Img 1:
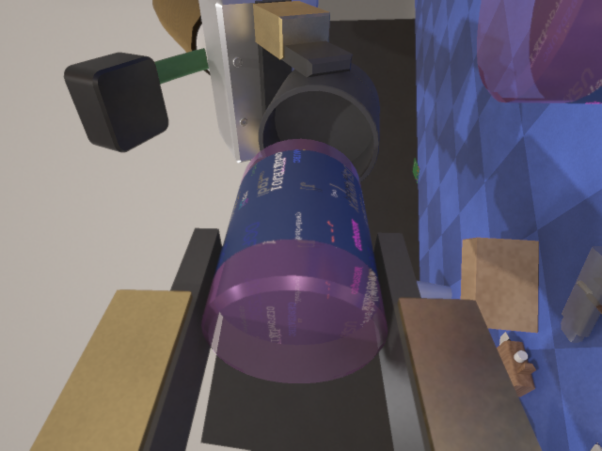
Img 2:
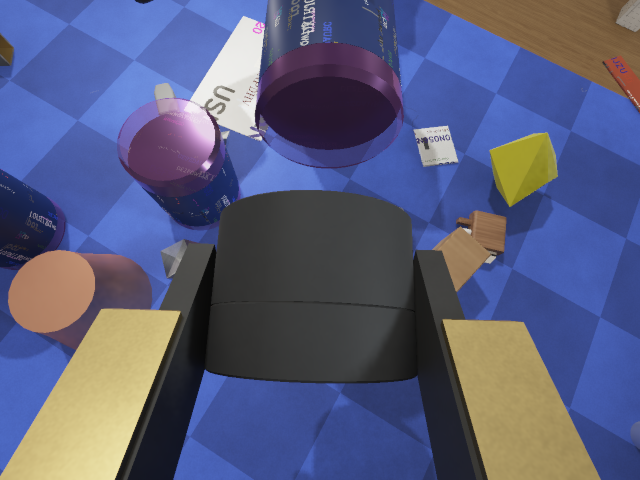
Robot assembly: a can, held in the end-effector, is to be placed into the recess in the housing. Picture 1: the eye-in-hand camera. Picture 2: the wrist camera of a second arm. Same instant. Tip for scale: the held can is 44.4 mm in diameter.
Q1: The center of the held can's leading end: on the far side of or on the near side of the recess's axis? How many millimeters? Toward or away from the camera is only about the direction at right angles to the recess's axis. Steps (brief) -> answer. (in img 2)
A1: Img 2: leading end at [328, 130], recess at [315, 224]
Img 1: leading end at [300, 190], recess at [317, 147]
Let g be the gap along the axis, d the offset away from img 2's camera, and s the offset to the right in img 2
s ≈ 2.9 mm
In img 2 it looks 28.5 mm out along the axis: 0.96 g - 0.29 d = 28.5
In img 1 it looks -1.3 mm across the axis (right is positive): 0.98 d + 0.22 s = -1.3
Solving: g = 29.1 mm, d = -2.0 mm
Answer: Near side, 2.0 mm

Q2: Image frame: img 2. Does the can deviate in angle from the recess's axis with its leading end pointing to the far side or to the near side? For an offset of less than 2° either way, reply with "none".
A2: Near side
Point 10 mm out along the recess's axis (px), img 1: [313, 158]
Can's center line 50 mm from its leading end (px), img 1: [295, 297]
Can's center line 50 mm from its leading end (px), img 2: [330, 17]
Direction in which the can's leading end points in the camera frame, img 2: [-0.02, 0.92, -0.40]
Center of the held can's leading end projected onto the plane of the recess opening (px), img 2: [326, 223]
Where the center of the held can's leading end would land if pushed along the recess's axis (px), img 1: [312, 152]

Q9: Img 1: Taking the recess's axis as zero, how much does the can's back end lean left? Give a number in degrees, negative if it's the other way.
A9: -8

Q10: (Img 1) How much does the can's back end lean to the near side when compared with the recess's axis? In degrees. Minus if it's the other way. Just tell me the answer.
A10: +2
